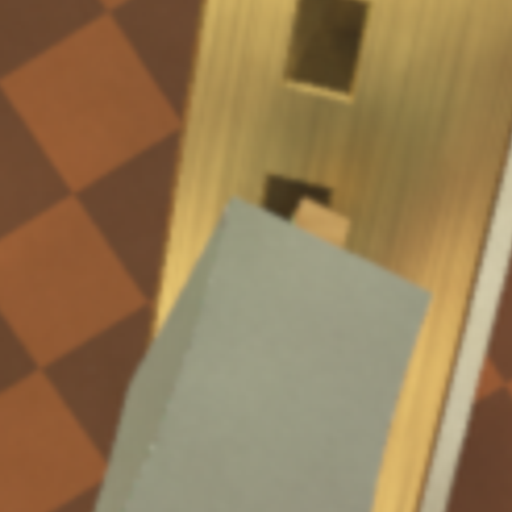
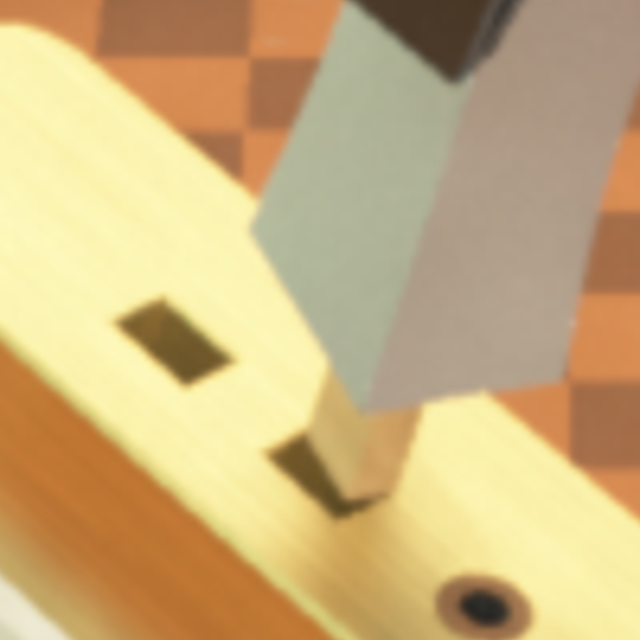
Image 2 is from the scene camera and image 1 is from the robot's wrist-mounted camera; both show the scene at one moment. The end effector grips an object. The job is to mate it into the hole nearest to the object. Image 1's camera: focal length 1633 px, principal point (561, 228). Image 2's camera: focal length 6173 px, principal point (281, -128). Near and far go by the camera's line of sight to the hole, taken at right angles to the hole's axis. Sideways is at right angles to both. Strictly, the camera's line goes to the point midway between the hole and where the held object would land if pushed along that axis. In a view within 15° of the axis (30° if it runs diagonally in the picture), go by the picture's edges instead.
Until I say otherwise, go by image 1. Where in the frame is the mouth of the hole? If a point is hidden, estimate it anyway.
(291, 226)
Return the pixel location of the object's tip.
(309, 239)
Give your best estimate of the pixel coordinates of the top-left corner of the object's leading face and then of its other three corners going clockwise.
(304, 195), (350, 218), (313, 281), (268, 260)
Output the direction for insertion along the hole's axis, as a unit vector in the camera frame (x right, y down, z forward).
[0.04, -0.42, 0.91]
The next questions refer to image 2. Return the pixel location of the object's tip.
(350, 463)
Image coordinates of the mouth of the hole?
(327, 472)
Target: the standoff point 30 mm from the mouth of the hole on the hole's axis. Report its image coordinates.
(396, 153)
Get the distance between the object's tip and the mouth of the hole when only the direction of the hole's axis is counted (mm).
0.4 mm
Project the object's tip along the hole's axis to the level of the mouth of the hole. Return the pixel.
(349, 467)
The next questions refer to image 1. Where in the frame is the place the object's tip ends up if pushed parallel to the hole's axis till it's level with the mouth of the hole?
(310, 237)
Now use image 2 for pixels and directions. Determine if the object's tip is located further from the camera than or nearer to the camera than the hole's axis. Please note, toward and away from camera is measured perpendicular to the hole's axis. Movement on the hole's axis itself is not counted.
further
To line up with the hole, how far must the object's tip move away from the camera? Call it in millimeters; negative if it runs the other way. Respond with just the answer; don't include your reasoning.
-1.0
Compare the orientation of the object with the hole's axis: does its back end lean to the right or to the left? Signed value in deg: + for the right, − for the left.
5
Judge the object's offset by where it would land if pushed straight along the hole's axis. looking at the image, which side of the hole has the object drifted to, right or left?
right
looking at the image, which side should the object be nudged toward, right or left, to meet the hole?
left
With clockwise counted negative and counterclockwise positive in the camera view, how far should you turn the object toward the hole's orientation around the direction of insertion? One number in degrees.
+16°
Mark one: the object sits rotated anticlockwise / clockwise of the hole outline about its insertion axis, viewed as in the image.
clockwise
